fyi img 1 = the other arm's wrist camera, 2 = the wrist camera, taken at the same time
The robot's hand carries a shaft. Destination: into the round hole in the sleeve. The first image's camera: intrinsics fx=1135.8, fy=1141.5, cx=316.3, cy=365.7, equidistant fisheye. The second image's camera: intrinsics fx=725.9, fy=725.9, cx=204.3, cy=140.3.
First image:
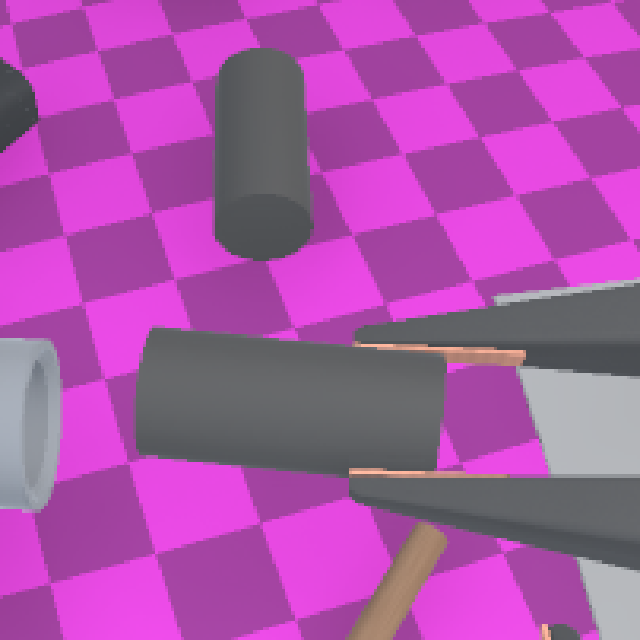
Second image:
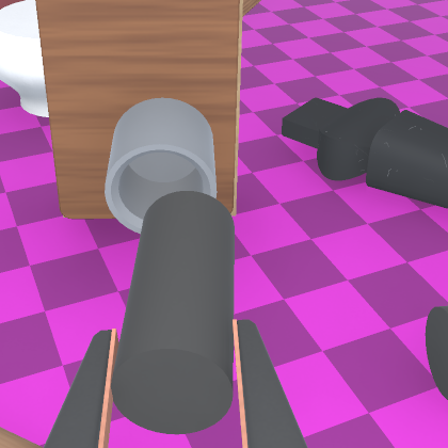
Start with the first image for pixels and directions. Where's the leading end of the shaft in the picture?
(148, 391)

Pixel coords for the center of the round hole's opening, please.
(42, 425)

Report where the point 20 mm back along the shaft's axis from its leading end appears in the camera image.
(264, 403)

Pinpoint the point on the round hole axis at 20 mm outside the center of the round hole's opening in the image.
(157, 431)

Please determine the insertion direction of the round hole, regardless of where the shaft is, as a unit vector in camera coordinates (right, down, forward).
[-1.00, -0.05, 0.00]

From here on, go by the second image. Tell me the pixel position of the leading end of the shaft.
(188, 229)

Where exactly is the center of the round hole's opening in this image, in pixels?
(160, 192)

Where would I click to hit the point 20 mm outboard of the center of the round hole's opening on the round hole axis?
(158, 239)

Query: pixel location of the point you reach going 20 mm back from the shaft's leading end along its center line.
(182, 284)

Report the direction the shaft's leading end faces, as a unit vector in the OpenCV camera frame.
[0.04, -0.49, 0.87]

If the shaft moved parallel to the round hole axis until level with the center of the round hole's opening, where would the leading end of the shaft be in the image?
(188, 188)

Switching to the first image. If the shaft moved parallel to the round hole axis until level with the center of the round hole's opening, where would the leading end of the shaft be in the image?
(48, 386)

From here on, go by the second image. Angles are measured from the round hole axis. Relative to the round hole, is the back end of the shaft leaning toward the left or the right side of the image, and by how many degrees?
Toward the left side, 4 degrees

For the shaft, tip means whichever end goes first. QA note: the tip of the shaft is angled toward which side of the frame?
Right

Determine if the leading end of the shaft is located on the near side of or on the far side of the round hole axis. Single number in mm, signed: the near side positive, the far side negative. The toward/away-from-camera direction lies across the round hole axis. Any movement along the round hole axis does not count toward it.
+1.5

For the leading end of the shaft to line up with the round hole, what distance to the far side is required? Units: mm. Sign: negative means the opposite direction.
+1.5

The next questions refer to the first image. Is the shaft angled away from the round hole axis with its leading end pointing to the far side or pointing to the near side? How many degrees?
2 degrees to the far side

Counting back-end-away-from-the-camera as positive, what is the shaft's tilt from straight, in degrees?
-2 degrees
